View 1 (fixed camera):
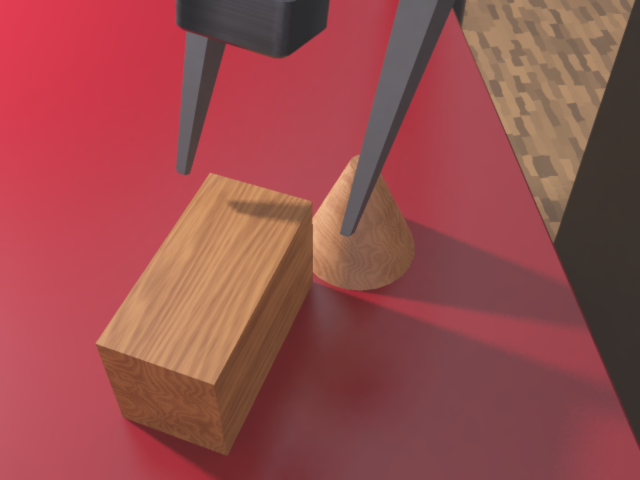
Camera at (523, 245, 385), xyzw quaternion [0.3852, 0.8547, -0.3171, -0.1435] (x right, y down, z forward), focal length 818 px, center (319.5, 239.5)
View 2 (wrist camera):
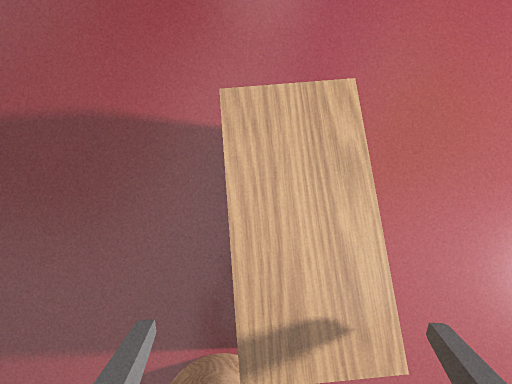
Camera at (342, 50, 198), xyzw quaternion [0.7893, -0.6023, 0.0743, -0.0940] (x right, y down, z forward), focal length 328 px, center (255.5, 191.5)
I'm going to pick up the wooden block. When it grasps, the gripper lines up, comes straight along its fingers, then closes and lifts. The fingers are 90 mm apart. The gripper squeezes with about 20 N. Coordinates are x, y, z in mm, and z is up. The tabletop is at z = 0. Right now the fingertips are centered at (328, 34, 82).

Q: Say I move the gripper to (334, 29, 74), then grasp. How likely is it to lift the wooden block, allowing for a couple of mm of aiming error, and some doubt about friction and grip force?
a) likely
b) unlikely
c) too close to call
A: b

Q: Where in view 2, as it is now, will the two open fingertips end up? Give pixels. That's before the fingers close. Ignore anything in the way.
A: (179, 309) and (430, 312)

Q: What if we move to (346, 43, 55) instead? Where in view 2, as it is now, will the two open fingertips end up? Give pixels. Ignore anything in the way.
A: (168, 266) and (379, 269)

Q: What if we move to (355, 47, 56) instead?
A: (164, 244) and (373, 246)

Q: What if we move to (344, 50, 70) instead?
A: (138, 266) and (374, 269)

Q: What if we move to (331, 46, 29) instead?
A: (165, 296) and (348, 299)

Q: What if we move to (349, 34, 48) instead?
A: (193, 267) and (394, 269)
